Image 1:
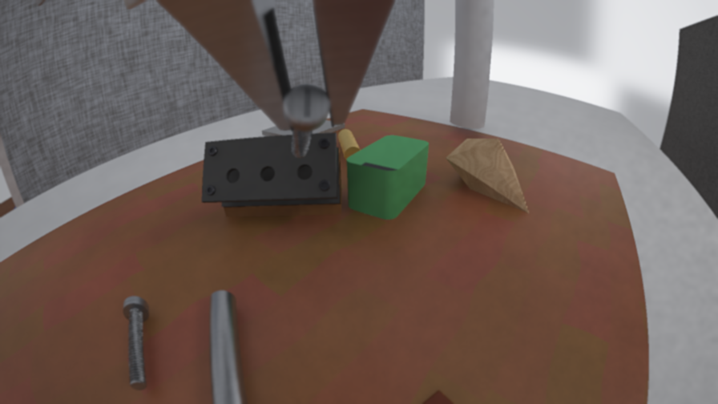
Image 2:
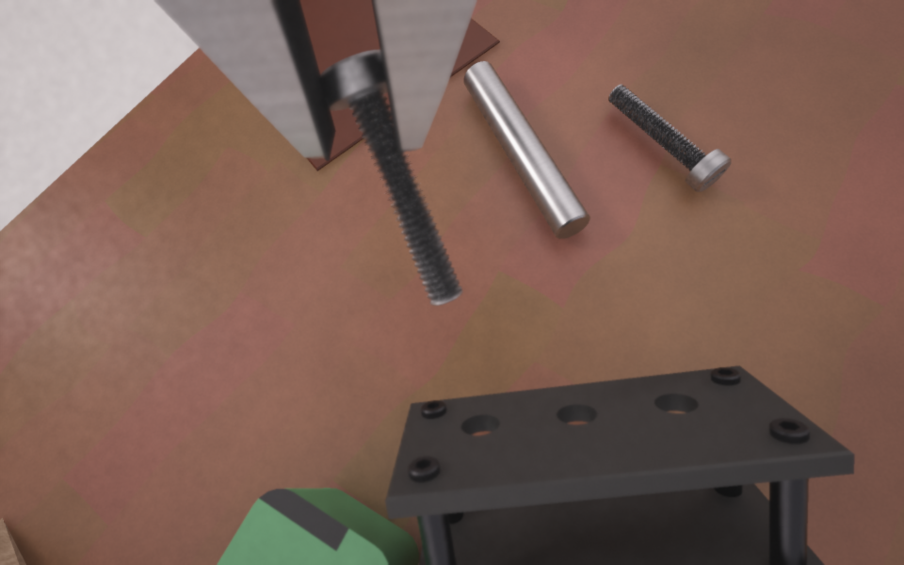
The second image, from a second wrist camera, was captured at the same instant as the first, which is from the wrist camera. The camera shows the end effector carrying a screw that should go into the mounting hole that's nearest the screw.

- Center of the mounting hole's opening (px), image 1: [304, 172]
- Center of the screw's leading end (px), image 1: [299, 150]
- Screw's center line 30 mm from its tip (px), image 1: [304, 116]
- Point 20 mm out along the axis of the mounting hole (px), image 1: [296, 161]
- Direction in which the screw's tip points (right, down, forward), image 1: [-0.25, 0.14, 0.96]
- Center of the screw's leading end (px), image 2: [447, 298]
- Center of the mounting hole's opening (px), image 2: [480, 424]
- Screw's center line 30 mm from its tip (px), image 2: [375, 120]
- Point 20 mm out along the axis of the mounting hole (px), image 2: [465, 321]
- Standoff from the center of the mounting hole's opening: 25.2 mm
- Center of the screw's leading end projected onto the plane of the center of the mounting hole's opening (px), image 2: [468, 434]
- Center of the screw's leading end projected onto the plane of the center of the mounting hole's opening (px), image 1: [309, 165]
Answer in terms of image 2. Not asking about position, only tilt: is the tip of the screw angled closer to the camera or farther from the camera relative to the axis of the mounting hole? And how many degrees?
Farther, 0.1°
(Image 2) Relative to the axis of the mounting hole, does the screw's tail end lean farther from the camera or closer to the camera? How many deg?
Closer, 0.1°
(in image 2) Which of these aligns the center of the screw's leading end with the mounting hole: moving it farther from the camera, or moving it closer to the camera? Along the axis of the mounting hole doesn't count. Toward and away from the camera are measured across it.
Farther
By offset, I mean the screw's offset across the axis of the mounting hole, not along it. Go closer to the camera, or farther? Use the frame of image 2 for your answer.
Farther.
